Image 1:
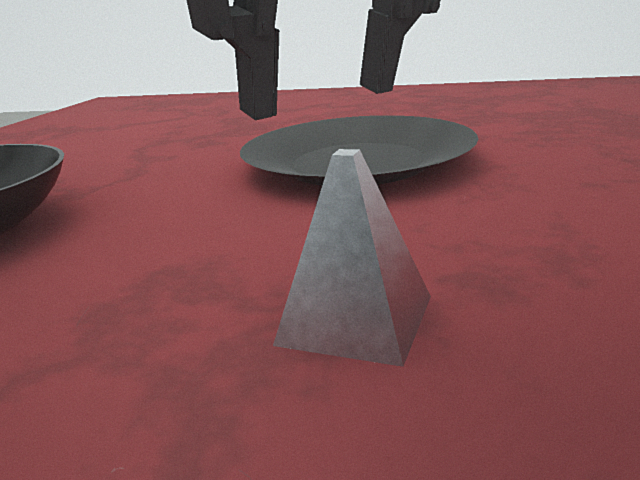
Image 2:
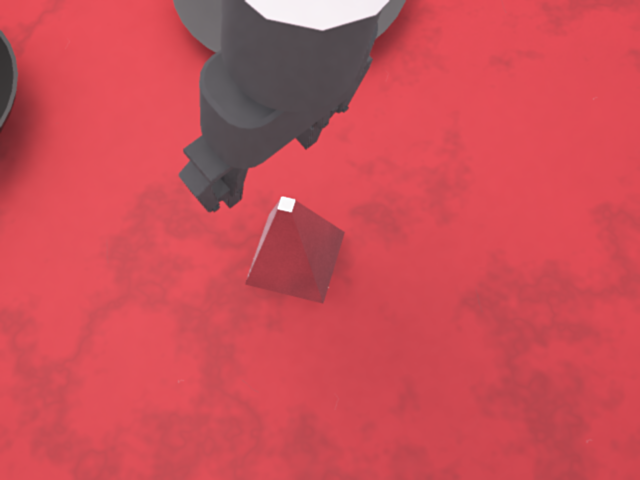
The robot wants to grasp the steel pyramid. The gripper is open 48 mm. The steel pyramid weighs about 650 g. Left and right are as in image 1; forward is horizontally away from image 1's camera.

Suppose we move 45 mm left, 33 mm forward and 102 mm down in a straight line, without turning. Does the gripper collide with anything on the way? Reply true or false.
true
